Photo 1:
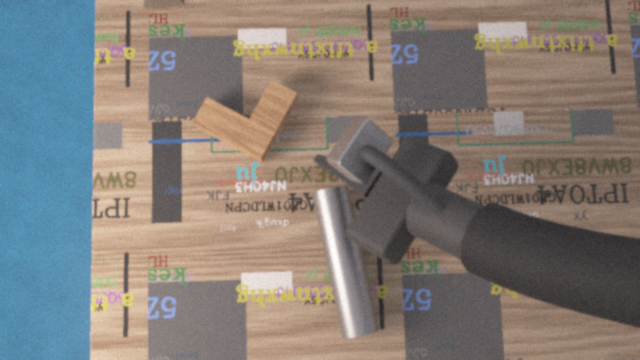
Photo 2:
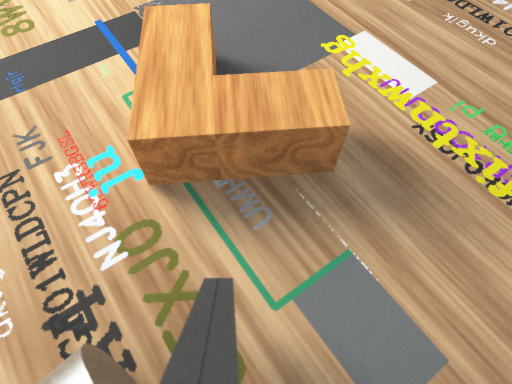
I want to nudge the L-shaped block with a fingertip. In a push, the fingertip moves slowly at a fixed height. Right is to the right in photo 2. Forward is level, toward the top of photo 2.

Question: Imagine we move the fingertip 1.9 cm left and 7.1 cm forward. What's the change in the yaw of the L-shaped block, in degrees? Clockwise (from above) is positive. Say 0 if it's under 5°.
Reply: 17
